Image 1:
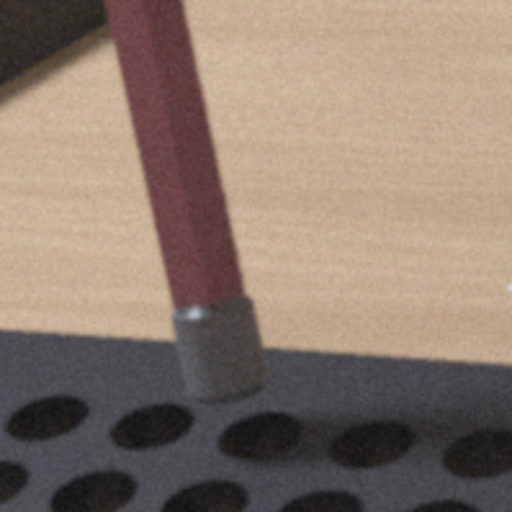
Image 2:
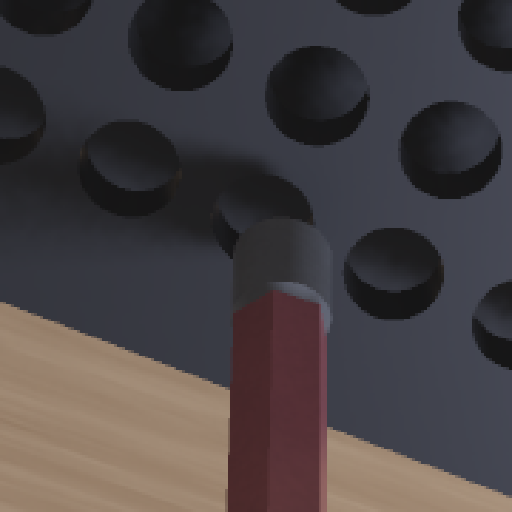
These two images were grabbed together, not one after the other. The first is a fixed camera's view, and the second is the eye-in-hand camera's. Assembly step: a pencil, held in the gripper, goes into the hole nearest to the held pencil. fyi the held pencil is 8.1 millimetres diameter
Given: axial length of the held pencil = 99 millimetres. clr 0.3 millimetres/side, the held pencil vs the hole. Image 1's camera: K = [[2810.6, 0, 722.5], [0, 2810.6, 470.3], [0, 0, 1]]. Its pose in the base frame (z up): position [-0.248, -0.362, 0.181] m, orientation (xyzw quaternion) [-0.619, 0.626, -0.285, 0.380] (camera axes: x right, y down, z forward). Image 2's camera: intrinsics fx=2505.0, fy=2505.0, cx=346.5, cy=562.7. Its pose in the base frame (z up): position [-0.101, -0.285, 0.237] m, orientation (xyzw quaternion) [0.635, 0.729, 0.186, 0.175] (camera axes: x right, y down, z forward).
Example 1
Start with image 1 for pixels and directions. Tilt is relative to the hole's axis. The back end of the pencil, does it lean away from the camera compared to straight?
Yes

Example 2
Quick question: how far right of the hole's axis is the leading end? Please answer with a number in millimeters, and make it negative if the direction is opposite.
-1.8

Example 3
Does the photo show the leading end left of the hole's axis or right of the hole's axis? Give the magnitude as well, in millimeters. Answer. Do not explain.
left, 1.8 mm

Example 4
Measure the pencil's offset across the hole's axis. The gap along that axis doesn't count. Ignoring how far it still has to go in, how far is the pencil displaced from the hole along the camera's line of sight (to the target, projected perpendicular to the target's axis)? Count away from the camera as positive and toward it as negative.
+0.7 mm

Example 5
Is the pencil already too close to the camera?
No
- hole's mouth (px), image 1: (260, 435)
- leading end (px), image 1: (231, 395)
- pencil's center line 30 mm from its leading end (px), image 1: (164, 92)
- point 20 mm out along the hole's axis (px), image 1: (215, 258)
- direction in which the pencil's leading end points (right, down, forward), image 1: [0.16, 0.95, 0.27]
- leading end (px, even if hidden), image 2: (282, 247)
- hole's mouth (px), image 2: (262, 222)
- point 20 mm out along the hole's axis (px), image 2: (250, 318)
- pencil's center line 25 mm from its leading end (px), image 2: (278, 459)
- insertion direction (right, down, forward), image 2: [0.02, -0.49, 0.87]
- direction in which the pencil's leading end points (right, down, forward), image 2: [0.00, -0.74, 0.68]
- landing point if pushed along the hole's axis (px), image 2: (284, 226)
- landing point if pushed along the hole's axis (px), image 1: (241, 436)
